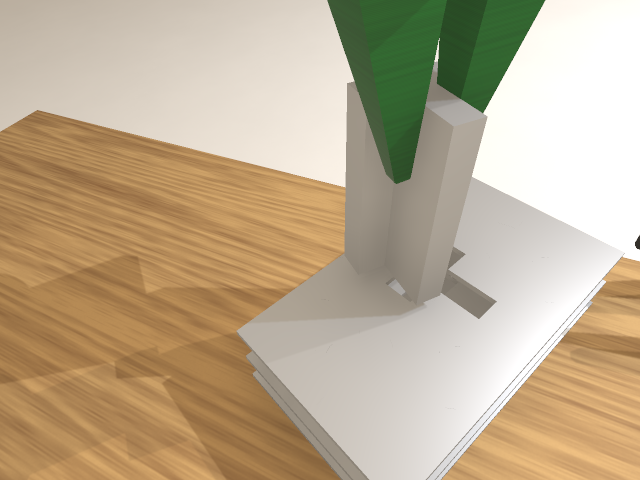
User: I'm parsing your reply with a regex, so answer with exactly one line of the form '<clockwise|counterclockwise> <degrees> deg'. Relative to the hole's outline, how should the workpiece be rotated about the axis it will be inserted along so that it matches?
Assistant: counterclockwise 16 deg
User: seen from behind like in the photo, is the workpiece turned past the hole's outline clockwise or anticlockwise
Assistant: clockwise
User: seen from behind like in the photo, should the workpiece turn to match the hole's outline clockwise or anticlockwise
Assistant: anticlockwise
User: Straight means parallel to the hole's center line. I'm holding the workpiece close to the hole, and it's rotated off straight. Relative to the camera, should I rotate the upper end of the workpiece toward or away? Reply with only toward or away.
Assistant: toward
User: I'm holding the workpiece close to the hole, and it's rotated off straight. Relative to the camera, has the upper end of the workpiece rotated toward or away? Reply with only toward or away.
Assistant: away
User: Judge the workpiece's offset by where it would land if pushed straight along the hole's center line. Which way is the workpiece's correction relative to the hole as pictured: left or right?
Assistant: Right
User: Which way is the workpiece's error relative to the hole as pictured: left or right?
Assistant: Left
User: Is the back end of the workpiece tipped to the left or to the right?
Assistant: right
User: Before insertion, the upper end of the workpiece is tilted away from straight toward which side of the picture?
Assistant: Right
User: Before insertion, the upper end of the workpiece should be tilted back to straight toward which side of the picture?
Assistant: Left
